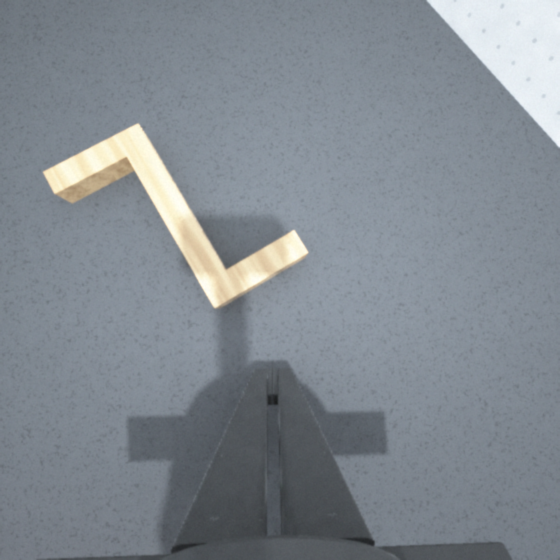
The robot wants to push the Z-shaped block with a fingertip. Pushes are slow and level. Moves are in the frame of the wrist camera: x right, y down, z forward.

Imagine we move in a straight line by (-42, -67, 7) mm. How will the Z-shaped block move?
It slides along with almost no turn.
